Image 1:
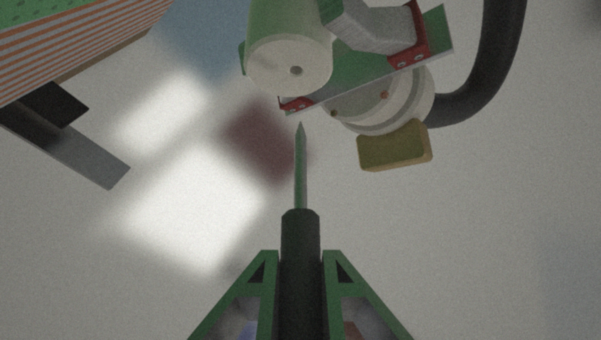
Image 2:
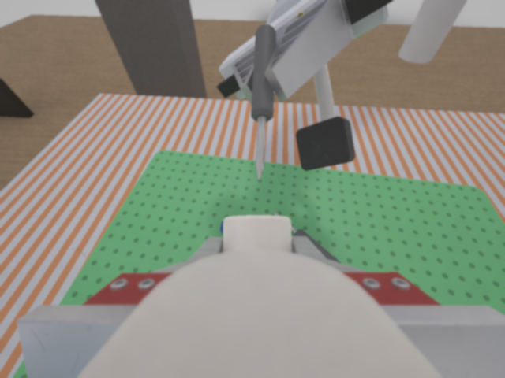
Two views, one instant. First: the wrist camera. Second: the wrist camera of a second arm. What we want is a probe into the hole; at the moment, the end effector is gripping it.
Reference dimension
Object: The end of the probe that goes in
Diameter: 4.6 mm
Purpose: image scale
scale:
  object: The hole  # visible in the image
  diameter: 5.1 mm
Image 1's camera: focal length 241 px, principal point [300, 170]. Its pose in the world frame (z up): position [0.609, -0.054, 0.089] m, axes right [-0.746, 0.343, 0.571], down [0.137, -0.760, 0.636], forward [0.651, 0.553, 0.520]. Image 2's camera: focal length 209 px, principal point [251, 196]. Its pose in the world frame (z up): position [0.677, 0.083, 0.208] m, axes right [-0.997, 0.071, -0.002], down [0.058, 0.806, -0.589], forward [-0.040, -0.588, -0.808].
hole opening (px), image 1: [296, 71]
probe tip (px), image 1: [300, 121]
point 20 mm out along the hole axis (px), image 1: [295, 116]
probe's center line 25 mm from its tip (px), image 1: [300, 182]
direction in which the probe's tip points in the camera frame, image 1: [0.00, -0.93, 0.37]
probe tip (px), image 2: [259, 179]
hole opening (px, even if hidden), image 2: [262, 217]
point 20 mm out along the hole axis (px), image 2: [262, 180]
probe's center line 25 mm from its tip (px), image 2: [261, 135]
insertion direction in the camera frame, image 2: [0.00, 0.99, -0.17]
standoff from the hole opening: 19.5 mm
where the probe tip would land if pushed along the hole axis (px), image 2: [259, 216]
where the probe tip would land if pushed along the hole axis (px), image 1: [300, 79]
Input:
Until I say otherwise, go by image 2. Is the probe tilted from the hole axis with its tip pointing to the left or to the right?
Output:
left
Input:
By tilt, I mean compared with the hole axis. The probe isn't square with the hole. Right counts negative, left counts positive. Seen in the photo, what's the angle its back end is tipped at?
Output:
-3°
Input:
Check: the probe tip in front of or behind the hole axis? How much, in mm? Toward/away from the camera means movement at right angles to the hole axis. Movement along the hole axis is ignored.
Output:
5.1 mm in front
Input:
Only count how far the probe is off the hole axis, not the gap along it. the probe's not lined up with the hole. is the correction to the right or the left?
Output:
to the right
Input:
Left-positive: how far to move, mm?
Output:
-1.5 mm
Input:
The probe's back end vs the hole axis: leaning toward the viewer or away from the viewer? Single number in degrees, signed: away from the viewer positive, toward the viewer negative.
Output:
3
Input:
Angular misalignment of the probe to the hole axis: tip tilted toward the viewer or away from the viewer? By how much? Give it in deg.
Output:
3 degrees toward
